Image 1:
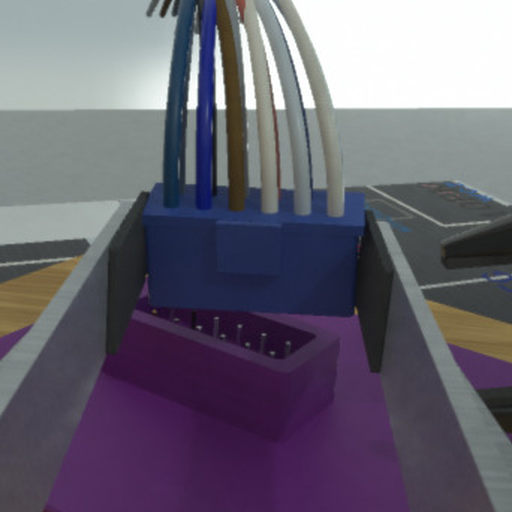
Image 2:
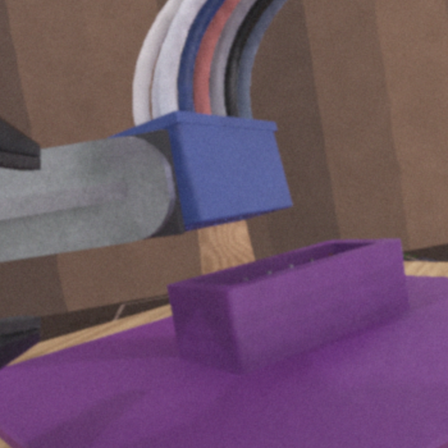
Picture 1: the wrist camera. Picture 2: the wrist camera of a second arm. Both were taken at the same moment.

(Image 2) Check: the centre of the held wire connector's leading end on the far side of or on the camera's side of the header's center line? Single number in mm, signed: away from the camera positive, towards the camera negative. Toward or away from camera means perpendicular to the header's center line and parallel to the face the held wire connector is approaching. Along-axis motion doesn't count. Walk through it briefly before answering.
Image 2: bottom at (224, 221), header at (287, 261)
Image 1: bottom at (255, 293), header at (220, 320)
Let g be the gap along the axis, d the offset away from image 2's camera, and s the offset to the right in image 2
s ≈ -11.2 mm
In image 2 it looks 9.9 mm out along the axis: 0.99 g + 0.15 d + 0.01 s = 9.9
In image 1 it looks 6.5 mm across the axis (right is positive): -0.94 d - 0.33 s = 6.5
Solving: g = 10.6 mm, d = -3.0 mm
=> -3.0
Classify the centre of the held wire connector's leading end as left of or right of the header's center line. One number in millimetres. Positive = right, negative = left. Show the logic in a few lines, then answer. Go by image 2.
Bottom at (224, 221), header at (287, 261)
Gap along the axis ≈ 10.5 mm
Pushed straight in, it lands at (233, 272)
Its miss has a component of 54.9 px left
Scale that way ≈ 4.89 px/mm
Offset = 54.9 / 4.89 = 11.2 mm
=> -11.2
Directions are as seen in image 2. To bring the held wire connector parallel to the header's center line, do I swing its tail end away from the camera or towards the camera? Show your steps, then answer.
If it were straight, the held wire connector would be seen about 86° from end-on
It's seen about 92° from end-on
Its tail end leans 92 - 86 = 6° away from the camera, so its bottom points towards the camera
=> towards
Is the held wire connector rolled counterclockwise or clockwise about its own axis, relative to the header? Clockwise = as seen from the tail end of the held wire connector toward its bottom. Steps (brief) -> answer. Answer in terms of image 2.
Across its bottom, its midline runs from (195, 229) to (256, 212)
Matched to the header, that would run from (206, 227) to (245, 214)
So it's rolled about 27° counterclockwise
=> counterclockwise
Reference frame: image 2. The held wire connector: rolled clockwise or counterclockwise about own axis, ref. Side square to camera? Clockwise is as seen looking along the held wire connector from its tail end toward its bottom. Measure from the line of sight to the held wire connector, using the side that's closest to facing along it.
clockwise
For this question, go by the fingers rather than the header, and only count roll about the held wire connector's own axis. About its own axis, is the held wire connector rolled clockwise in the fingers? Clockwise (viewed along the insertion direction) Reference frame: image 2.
yes
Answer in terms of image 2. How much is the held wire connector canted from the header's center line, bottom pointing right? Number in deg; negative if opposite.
5
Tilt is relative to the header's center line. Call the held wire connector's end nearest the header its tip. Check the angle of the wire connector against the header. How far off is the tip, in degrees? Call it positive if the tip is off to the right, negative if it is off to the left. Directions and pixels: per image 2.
+5°
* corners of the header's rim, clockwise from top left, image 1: (123, 305), (168, 285), (319, 335), (281, 361)
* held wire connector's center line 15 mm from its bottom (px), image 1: (255, 223)
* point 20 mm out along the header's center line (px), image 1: (225, 229)
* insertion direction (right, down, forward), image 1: [-0.09, 0.95, 0.31]
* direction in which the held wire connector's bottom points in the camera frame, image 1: [-0.03, 0.90, 0.43]
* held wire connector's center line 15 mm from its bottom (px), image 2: (206, 149)
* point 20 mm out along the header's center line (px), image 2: (271, 165)
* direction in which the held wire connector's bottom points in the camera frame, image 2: [0.25, 0.97, 0.00]
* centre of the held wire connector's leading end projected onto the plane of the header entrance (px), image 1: (251, 342)
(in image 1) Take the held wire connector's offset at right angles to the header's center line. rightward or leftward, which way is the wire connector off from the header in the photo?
rightward
